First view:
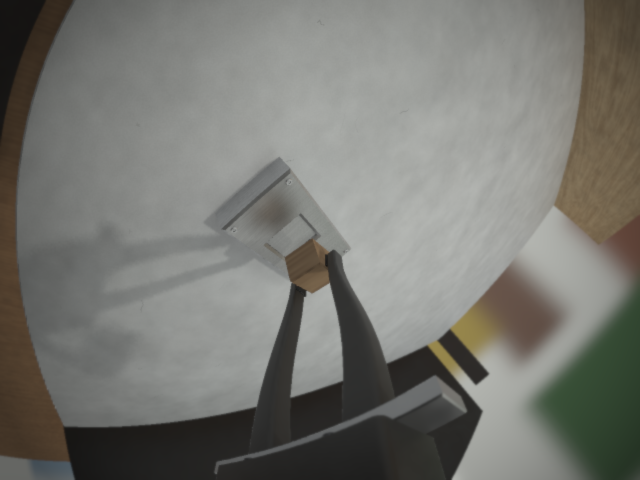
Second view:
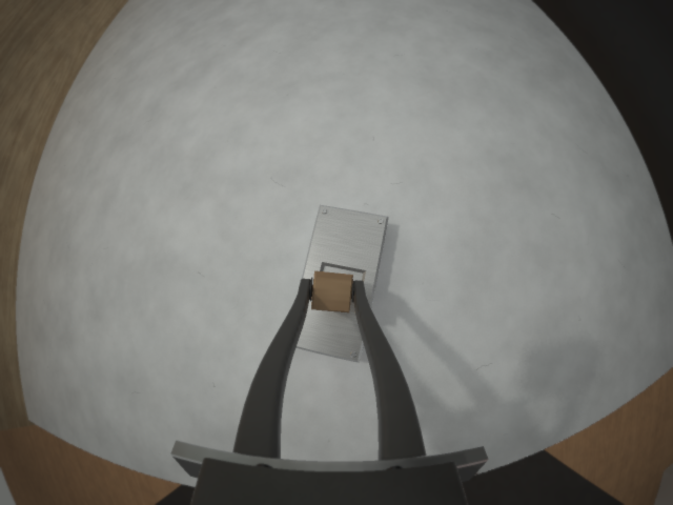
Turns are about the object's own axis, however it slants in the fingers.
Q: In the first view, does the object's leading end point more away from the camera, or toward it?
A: away

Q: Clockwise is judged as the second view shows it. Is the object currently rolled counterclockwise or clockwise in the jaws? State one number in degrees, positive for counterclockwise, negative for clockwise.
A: -4

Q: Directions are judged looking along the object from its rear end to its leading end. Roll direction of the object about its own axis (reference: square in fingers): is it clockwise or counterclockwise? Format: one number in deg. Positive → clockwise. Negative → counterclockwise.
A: 4
